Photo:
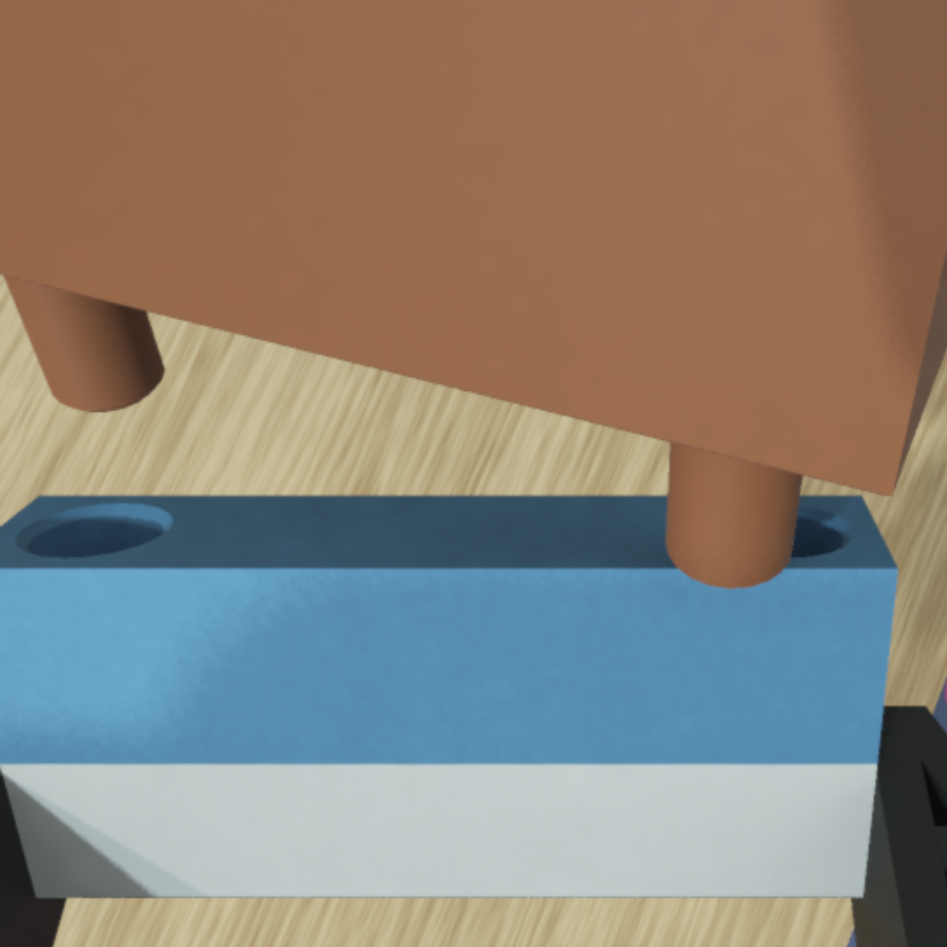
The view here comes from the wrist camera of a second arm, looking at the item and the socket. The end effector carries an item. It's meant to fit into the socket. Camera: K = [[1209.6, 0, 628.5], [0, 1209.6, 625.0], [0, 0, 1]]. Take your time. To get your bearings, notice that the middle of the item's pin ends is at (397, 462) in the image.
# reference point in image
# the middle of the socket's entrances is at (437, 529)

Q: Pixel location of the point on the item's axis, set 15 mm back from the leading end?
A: (361, 239)
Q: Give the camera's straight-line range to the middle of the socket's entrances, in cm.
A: 7.7 cm
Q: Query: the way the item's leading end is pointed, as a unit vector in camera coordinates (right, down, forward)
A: [-0.01, 0.69, 0.73]
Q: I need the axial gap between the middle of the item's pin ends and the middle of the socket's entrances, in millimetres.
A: 4.1
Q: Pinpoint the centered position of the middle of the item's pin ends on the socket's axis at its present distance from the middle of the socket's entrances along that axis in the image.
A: (432, 466)
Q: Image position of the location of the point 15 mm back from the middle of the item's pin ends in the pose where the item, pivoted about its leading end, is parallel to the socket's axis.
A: (375, 207)
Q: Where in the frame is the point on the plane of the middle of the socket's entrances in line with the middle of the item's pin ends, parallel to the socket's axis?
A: (403, 524)
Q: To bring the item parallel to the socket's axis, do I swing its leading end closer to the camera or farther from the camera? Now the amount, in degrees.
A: 20° closer
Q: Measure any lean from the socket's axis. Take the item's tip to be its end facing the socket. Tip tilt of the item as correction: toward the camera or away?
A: As correction, the tip should be tilted 20° toward the camera.
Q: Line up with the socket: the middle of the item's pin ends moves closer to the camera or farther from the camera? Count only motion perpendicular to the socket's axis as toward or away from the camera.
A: closer
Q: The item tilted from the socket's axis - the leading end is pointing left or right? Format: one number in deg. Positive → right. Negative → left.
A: +3
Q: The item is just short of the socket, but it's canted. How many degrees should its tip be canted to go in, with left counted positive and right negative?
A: +3°
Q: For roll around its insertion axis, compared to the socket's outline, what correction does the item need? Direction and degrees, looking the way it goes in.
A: Counterclockwise 21°
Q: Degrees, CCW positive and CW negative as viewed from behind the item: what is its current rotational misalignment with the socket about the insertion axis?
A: -21°
